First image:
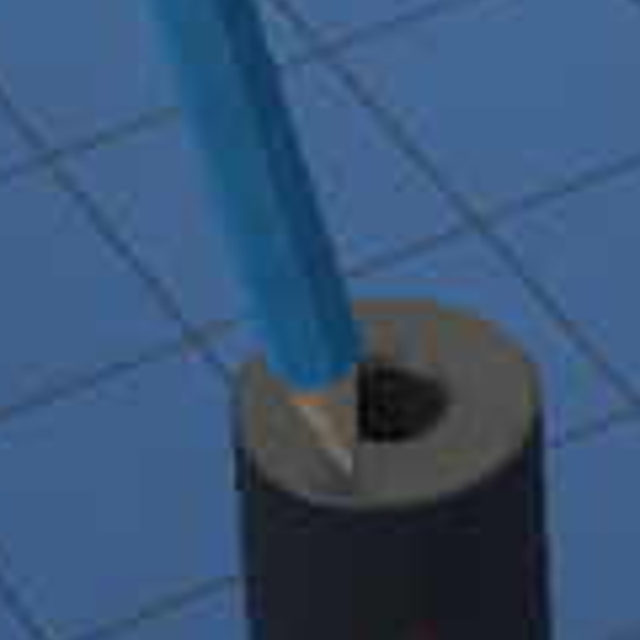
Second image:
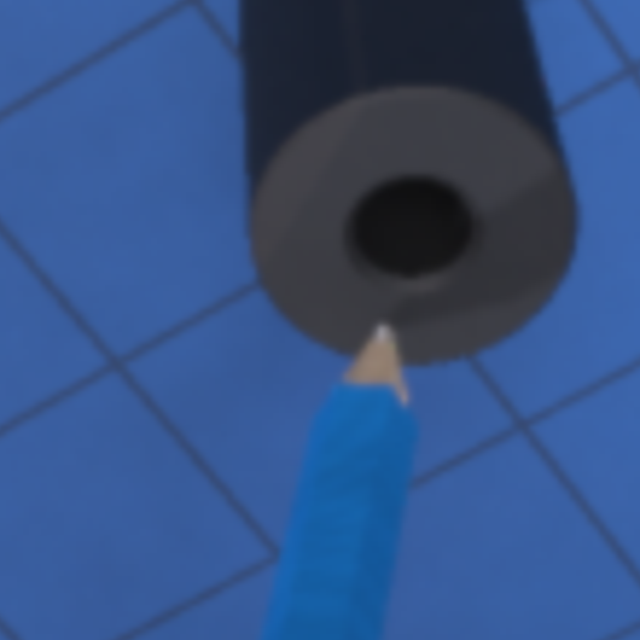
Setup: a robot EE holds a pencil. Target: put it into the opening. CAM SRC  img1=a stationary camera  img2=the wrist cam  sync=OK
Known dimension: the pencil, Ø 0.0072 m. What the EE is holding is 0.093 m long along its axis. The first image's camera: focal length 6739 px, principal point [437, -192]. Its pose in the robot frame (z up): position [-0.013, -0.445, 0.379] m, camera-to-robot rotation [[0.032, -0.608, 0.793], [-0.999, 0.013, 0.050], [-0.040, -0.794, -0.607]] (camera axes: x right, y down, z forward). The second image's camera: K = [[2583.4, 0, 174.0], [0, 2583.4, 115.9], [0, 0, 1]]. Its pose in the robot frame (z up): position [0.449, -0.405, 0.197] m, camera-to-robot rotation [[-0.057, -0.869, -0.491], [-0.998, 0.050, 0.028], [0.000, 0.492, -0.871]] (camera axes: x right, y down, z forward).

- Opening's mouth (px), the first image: [385, 398]
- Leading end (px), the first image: [351, 468]
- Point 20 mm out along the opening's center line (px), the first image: [372, 191]
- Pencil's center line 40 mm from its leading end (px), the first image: [216, 50]
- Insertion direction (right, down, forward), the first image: [0.04, 0.79, 0.61]
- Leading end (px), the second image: [385, 330]
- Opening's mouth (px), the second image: [414, 234]
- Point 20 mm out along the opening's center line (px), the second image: [439, 404]
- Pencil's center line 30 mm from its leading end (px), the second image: [327, 606]
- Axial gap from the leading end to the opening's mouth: 0.2 mm
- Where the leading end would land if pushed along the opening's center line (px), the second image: [385, 328]
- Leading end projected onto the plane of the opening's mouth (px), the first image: [352, 471]

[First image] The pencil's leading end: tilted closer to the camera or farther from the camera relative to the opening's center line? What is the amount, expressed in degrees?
Closer, 1°

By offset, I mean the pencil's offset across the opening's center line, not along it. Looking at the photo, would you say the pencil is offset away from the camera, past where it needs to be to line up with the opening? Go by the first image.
No

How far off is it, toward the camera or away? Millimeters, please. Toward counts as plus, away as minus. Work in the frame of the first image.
+7.6 mm

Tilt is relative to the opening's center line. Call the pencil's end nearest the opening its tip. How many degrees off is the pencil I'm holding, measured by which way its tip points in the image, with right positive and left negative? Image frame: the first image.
11°

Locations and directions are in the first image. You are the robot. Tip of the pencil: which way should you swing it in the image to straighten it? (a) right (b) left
b
